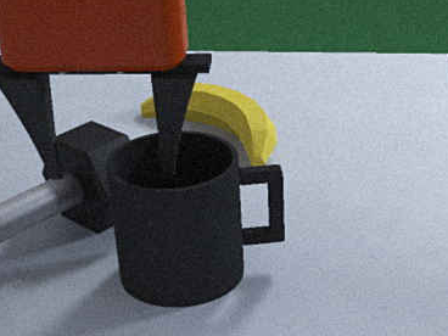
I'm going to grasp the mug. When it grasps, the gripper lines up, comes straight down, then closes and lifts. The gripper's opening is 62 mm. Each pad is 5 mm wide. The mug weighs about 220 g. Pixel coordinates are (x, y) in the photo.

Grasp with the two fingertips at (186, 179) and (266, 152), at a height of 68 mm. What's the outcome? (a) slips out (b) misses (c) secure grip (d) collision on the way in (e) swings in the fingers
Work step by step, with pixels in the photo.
Way in: clear.
The fingers overlap it by 17 mm from their tips.
Width at the pads: 3 mm
Once gripped, the pads press on it head-on.
Weight: about 220 g
Center of mass: (187, 225), 35 mm horizontally from the middle of where it's gripped
The pads can hold that.
Answer: c
